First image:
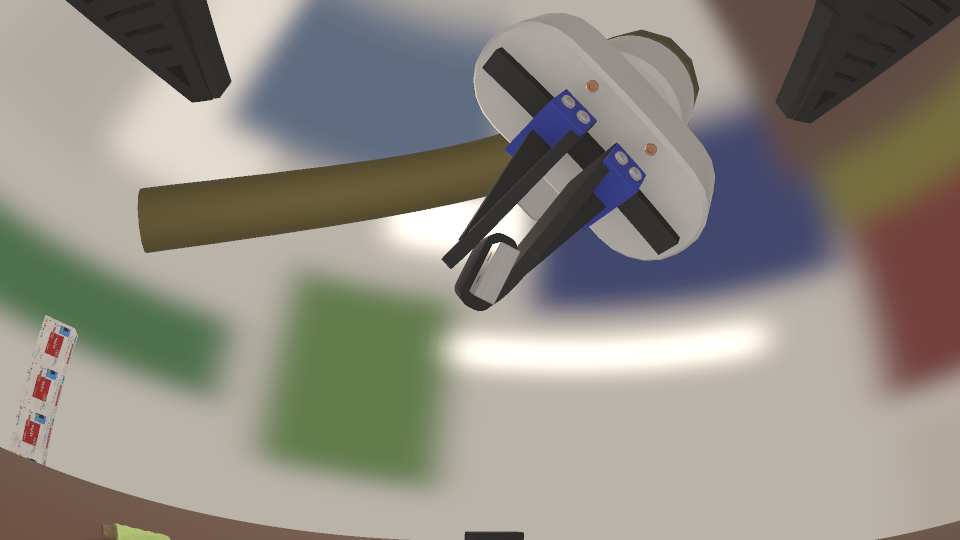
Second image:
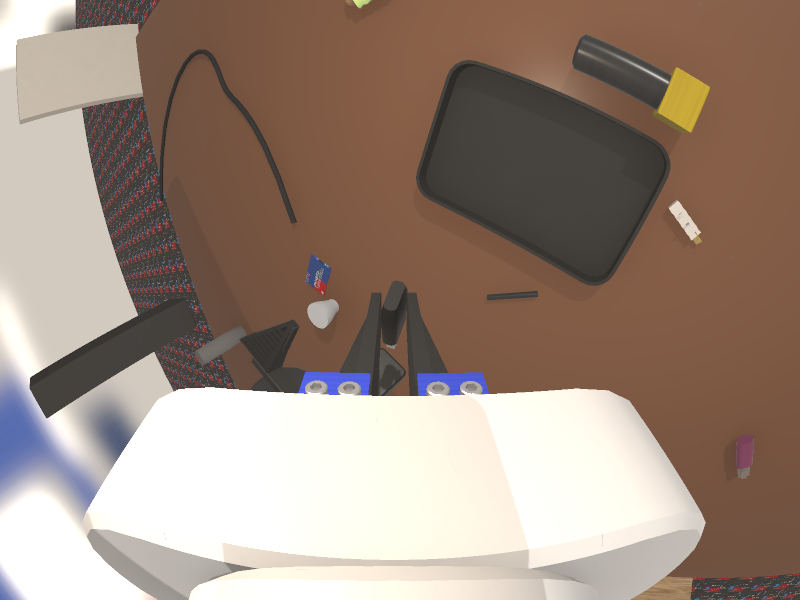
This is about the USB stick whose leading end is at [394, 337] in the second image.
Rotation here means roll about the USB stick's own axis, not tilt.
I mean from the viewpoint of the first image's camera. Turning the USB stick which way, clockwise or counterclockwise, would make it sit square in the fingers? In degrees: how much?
19° clockwise
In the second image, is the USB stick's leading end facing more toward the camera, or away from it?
away
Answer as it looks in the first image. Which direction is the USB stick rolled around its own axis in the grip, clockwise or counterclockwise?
counterclockwise
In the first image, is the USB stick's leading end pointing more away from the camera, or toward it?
toward
